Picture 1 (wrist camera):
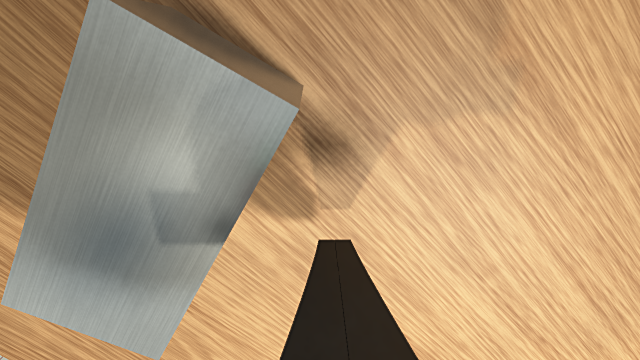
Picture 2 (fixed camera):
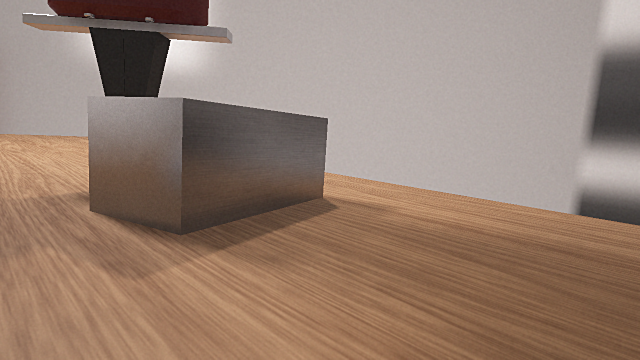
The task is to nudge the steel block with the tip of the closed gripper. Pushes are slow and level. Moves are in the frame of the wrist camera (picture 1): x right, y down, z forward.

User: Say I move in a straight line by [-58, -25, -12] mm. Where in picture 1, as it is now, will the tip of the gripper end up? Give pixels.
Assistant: [193, 197]

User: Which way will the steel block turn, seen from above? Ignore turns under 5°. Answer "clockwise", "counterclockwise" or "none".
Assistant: none
